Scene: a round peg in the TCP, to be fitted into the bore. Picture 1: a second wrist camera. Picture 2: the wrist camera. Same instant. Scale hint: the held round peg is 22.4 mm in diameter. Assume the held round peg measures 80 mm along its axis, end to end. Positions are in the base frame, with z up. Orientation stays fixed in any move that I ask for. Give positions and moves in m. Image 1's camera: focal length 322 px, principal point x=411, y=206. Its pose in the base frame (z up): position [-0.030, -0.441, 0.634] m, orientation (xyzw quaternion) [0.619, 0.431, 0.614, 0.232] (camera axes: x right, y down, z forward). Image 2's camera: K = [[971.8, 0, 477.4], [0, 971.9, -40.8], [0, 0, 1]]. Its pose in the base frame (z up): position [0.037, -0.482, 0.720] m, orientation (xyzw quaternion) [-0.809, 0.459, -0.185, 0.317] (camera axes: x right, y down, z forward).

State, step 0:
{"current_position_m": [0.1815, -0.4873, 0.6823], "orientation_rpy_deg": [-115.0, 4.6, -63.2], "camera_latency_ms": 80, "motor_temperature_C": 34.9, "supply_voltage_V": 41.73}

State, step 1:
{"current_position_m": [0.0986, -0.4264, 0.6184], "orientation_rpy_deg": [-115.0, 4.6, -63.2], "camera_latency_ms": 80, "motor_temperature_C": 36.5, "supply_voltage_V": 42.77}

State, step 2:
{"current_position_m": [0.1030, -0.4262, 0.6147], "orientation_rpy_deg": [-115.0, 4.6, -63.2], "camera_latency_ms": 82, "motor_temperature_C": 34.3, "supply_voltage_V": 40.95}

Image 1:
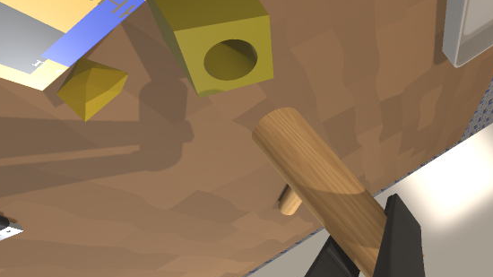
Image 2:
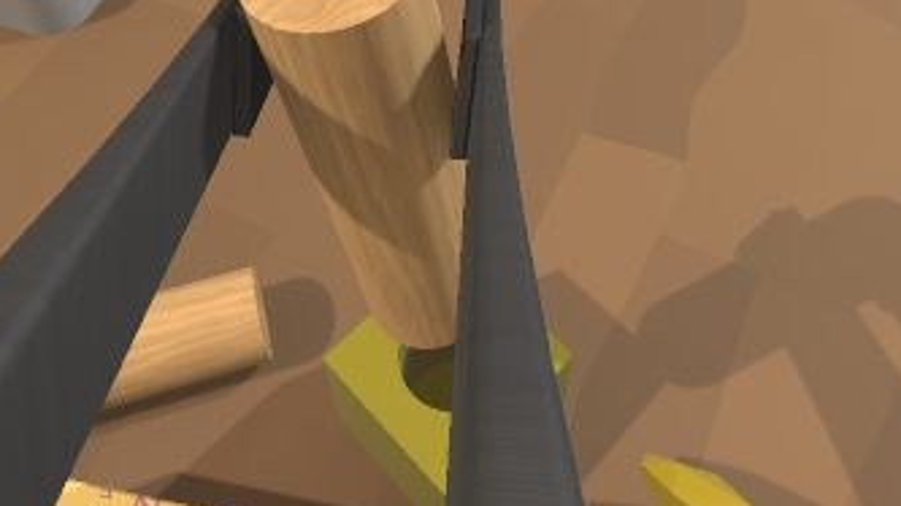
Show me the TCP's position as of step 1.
[0.0986, -0.4264, 0.6184]

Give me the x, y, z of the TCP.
[0.1030, -0.4262, 0.6147]

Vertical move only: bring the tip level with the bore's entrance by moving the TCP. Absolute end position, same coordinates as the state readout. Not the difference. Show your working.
Now at [0.1030, -0.4262, 0.6147]
Move by [0.0000, 0.0000, -0.0425]
x: 0.1030 + 0.0000 = 0.1030
y: -0.4262 + 0.0000 = -0.4262
z: 0.6147 - 0.0425 = 0.5722
Answer: [0.1030, -0.4262, 0.5722]
